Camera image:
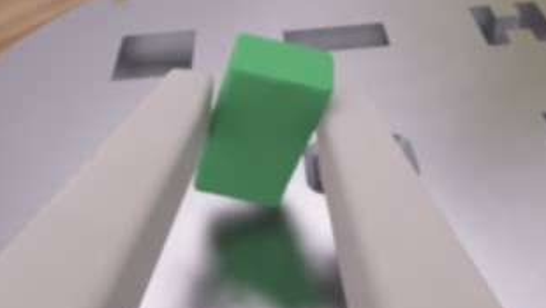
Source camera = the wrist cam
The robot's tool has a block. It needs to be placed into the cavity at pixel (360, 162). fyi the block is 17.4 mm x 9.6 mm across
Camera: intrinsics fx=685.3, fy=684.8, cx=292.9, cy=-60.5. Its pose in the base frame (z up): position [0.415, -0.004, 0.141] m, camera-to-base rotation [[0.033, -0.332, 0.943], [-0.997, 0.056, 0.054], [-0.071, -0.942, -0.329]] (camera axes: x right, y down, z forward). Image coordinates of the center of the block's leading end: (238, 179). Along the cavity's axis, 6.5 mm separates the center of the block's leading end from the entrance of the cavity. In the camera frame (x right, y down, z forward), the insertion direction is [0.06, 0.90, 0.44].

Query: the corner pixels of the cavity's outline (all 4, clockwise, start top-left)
(310, 146), (401, 138), (413, 180), (315, 189)
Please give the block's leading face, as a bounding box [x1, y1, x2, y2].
[194, 152, 279, 206]
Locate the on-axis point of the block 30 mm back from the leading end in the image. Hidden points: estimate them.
(276, 83)
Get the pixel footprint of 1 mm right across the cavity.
4.6
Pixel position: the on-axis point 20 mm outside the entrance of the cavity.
(358, 88)
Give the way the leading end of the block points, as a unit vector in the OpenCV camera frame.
[-0.27, 0.76, 0.59]
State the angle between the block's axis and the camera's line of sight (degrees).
34.4 degrees
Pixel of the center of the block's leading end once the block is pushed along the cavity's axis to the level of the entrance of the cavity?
(241, 202)
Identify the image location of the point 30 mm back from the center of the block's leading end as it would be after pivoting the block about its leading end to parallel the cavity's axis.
(221, 55)
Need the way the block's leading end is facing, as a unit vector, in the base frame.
[0.29, 0.34, -0.89]
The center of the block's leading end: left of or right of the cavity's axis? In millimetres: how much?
left, 25.5 mm
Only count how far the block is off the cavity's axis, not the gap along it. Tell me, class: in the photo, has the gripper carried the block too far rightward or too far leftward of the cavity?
It has carried it too far leftward.
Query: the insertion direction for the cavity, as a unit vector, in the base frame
[0.12, 0.01, -0.99]
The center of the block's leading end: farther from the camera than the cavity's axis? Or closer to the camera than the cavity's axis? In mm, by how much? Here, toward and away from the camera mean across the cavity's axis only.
closer, 8.2 mm
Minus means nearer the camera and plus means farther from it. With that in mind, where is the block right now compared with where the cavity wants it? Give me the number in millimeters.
-8.2 mm
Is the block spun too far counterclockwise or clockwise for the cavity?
Clockwise
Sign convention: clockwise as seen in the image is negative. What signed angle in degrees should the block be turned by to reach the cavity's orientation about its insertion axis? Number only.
5.1
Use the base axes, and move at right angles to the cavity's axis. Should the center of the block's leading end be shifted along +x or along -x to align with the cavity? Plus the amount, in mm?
+x, 10.0 mm
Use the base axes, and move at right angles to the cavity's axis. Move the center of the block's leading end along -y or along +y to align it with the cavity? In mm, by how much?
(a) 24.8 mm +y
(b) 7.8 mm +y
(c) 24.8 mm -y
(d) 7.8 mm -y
c
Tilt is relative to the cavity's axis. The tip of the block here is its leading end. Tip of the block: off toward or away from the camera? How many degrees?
Away, 12.8°
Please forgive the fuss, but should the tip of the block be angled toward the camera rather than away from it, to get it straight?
Yes
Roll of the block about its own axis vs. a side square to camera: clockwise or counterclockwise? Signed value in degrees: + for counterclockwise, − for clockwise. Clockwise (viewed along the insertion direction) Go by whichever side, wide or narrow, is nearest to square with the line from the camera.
+12.7
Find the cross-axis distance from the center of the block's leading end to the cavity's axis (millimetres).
26.8 mm
